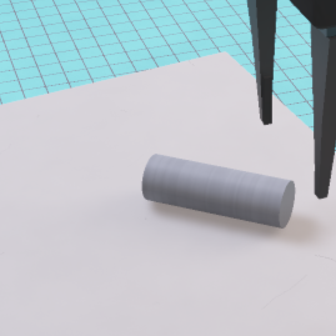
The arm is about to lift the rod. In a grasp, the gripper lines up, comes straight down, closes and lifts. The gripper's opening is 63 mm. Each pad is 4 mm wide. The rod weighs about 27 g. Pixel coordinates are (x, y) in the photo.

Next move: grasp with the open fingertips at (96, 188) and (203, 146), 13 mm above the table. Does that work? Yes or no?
No
